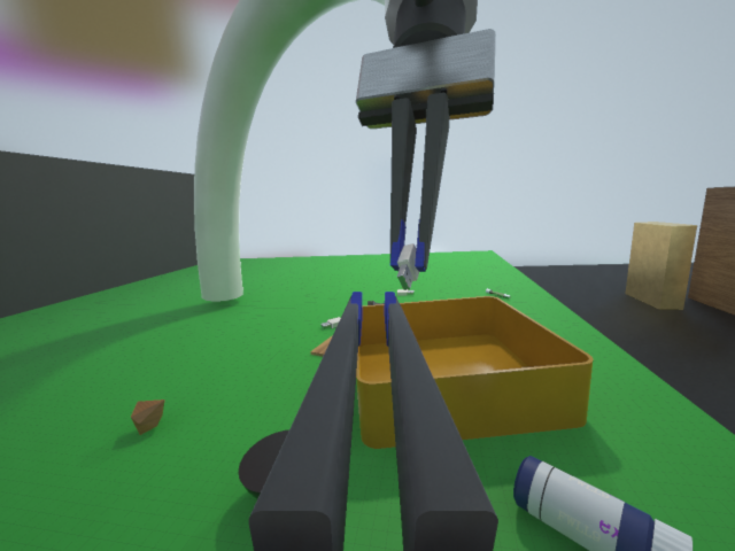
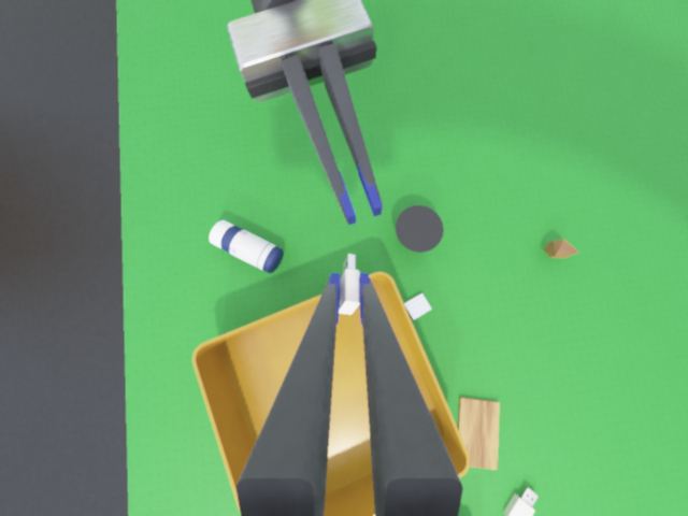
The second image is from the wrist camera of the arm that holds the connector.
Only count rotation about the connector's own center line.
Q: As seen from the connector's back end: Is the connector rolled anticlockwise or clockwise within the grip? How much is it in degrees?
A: 15.7° clockwise

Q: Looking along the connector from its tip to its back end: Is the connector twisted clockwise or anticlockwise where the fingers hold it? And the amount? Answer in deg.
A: 15.7° anticlockwise

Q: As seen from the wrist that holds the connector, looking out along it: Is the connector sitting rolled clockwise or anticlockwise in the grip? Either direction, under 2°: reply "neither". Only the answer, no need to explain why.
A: clockwise
